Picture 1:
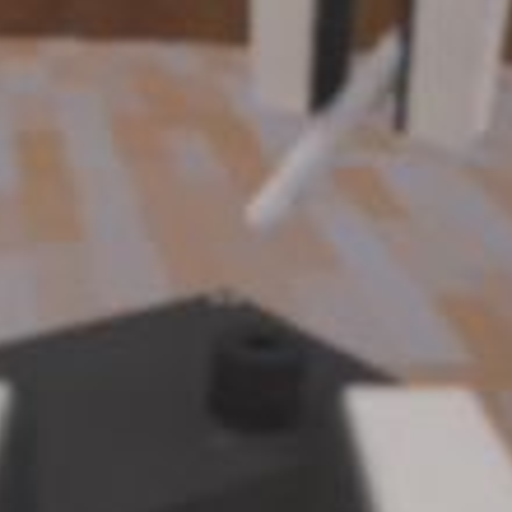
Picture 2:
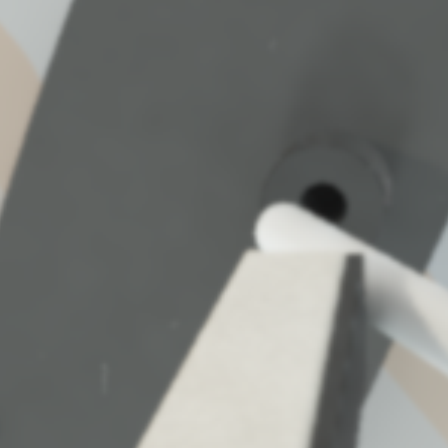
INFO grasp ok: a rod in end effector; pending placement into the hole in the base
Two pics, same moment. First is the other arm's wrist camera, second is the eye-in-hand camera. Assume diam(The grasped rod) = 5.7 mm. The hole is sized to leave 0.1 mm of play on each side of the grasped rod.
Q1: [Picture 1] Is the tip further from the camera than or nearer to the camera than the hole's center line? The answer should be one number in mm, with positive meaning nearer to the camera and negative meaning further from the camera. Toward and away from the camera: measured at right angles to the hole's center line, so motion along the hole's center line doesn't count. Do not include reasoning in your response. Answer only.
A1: -2.4

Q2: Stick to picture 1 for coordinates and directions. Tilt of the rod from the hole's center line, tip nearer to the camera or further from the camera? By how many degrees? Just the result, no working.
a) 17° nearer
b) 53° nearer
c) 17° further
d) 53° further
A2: c

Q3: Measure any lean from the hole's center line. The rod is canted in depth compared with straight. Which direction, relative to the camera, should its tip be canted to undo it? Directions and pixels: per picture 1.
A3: Toward the camera

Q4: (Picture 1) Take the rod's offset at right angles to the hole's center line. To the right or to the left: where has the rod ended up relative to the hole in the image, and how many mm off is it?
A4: To the left, 1.6 mm

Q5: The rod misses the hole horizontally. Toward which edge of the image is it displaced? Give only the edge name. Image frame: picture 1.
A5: left
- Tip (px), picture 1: [263, 221]
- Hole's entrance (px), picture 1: [261, 342]
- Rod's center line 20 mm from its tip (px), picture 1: [338, 127]
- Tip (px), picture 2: [281, 230]
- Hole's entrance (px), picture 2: [323, 206]
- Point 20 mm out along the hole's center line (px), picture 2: [303, 247]
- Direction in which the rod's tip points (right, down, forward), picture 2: [-0.53, -0.32, 0.78]
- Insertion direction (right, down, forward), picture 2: [0.00, -0.31, 0.95]
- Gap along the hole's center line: 18.6 mm
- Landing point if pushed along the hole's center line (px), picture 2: [302, 194]
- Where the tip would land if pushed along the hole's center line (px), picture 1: [252, 334]

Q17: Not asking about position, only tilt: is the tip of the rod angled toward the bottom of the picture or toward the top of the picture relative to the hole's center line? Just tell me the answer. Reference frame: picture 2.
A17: Up

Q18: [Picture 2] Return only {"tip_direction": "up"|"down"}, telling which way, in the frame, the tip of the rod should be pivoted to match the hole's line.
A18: {"tip_direction": "down"}
